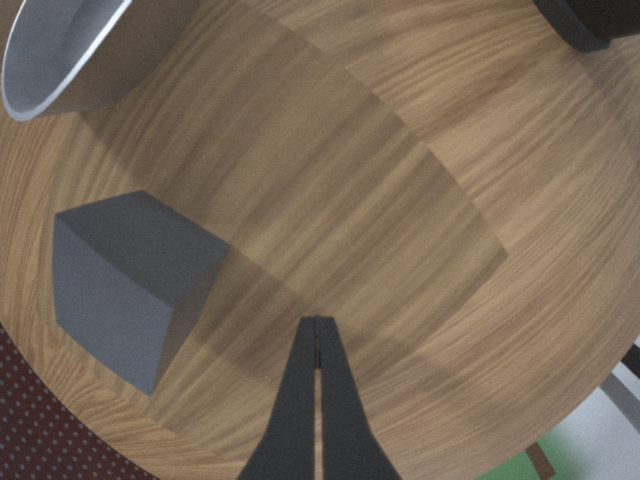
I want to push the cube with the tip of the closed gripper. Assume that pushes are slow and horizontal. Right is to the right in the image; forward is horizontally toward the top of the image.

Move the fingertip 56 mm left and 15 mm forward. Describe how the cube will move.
It slides along with almost no turn.
